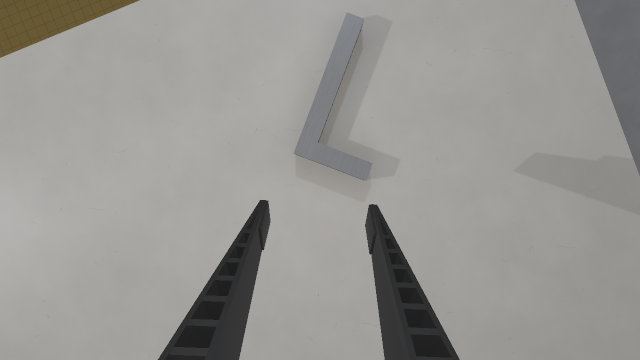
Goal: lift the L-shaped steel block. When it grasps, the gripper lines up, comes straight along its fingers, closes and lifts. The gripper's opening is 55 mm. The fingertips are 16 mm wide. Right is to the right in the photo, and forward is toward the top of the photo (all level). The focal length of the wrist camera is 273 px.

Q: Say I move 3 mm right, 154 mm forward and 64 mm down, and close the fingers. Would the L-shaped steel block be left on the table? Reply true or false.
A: true
